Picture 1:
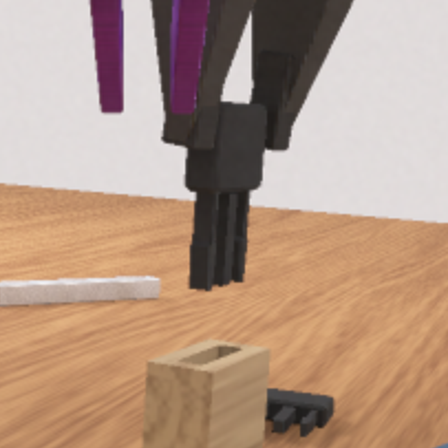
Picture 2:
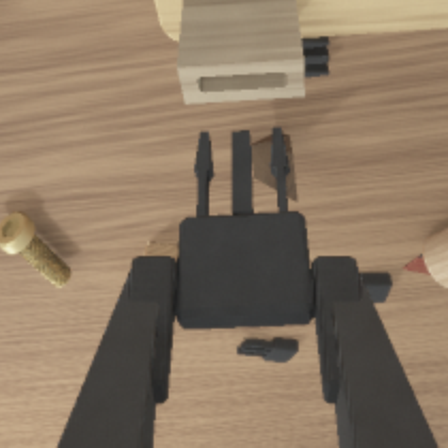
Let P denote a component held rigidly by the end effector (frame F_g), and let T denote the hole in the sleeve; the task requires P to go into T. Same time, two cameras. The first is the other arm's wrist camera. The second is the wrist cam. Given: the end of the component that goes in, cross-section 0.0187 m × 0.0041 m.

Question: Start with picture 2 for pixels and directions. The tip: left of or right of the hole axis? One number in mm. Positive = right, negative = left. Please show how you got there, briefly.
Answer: Tip at (241, 135), hole at (242, 82)
Gap along the axis ≈ 13.4 mm
Pushed straight in, it lands at (240, 82)
Its miss has a component of 2.3 px left
Scale that way ≈ 4.43 px/mm
Offset = 2.3 / 4.43 = 0.5 mm
Answer: -0.5
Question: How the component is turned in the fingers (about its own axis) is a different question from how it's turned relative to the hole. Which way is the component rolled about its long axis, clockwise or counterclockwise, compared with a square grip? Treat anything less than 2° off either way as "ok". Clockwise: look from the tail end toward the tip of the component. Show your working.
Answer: Across its tip, its midline runs from (200, 137) to (281, 132)
Square in the fingers, that would run from (200, 135) to (281, 134)
So it's rolled about 5° counterclockwise
Answer: Counterclockwise
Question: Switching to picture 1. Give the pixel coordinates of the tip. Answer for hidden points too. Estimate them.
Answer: (216, 285)
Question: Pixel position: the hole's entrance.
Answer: (211, 354)
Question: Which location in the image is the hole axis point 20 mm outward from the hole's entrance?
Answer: (218, 250)
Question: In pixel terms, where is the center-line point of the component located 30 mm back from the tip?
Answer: (228, 124)
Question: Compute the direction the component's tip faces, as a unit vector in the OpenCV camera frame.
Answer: [-0.06, 0.98, 0.17]
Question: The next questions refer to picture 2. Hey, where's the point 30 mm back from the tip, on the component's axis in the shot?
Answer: (244, 293)
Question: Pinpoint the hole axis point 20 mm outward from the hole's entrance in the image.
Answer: (244, 163)
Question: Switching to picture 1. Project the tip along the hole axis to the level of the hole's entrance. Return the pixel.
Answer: (211, 354)
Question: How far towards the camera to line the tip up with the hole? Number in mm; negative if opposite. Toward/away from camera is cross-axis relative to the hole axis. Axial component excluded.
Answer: 0.5
